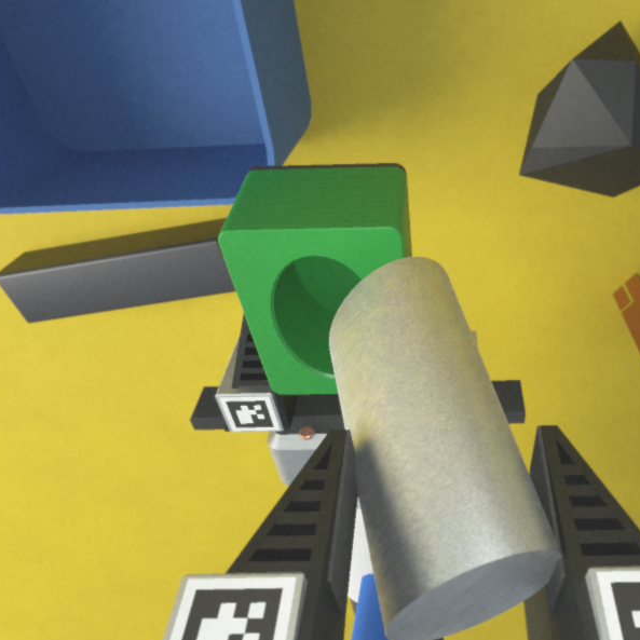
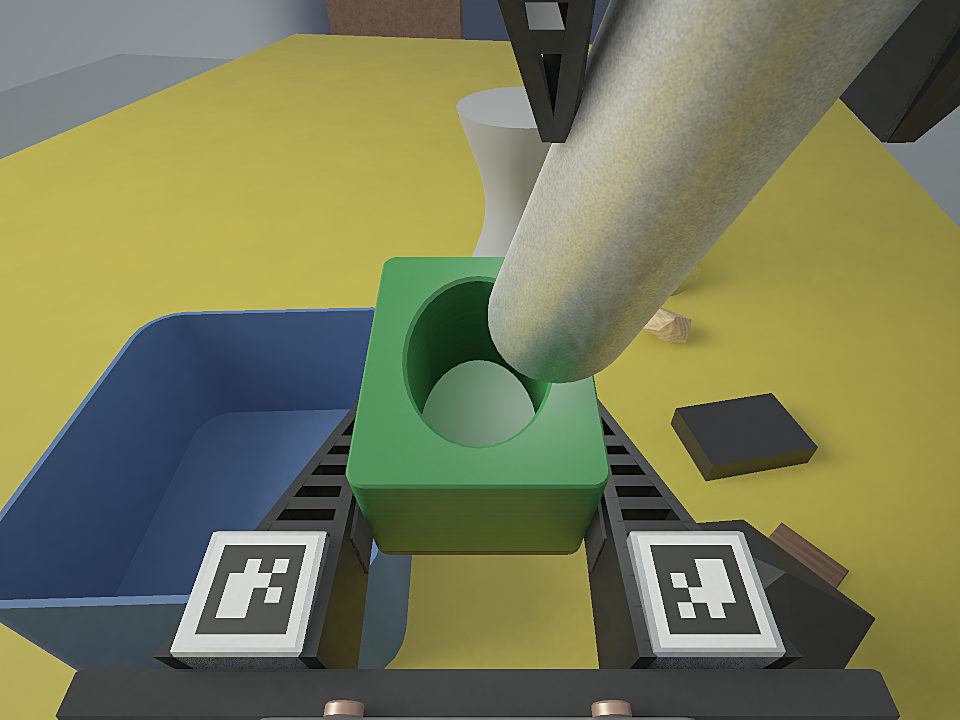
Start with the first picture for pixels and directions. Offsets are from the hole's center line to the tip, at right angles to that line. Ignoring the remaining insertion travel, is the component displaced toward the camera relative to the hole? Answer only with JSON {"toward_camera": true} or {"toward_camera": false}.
{"toward_camera": true}

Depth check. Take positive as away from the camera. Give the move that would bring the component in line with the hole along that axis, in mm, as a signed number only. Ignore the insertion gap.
+9

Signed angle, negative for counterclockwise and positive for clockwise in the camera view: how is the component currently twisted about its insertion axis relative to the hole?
31°

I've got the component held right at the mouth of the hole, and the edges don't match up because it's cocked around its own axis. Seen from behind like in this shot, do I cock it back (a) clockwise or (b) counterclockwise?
b

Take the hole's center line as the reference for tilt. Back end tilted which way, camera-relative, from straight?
Away from the camera.

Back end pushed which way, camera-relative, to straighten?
Toward the camera.

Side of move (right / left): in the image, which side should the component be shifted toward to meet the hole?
Left

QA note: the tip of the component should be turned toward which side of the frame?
Right

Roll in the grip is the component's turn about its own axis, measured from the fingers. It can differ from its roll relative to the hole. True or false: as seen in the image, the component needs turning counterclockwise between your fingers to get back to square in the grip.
True

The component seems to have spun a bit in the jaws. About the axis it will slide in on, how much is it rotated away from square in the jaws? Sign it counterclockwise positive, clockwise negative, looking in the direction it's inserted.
-32°
